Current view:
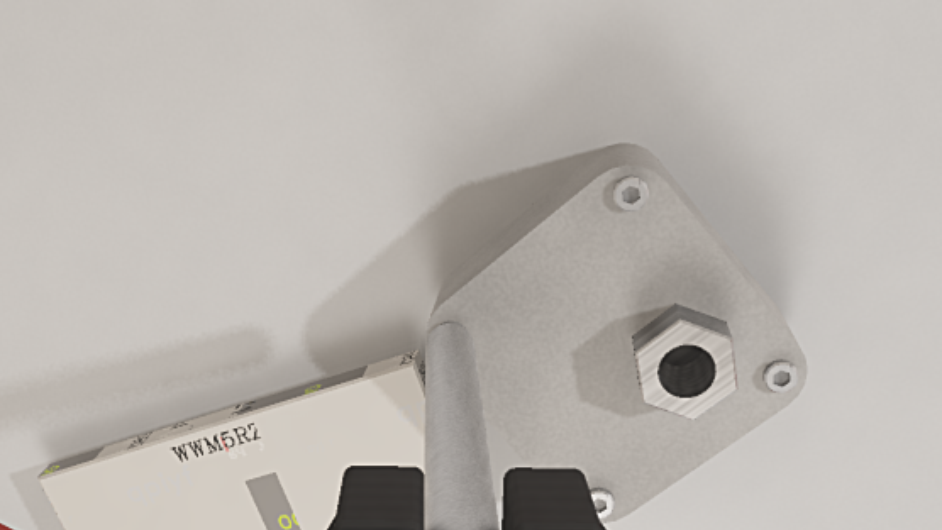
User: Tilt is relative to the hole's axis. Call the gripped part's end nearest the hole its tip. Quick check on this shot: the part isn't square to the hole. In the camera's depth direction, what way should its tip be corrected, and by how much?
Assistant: Toward the camera, 3°
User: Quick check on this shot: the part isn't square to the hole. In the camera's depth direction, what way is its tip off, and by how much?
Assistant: Away from the camera, 3°
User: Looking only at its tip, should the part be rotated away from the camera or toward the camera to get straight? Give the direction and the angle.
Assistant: Toward the camera, 3°
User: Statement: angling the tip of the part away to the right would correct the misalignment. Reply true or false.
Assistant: true
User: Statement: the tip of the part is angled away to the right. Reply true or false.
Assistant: false
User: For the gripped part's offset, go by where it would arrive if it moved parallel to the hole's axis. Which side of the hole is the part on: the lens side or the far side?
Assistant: the lens side
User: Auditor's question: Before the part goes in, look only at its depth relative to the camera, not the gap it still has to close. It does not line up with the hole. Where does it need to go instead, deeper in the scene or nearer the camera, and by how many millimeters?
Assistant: Deeper in the scene, 5.9 mm
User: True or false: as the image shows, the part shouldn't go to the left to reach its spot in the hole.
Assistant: True
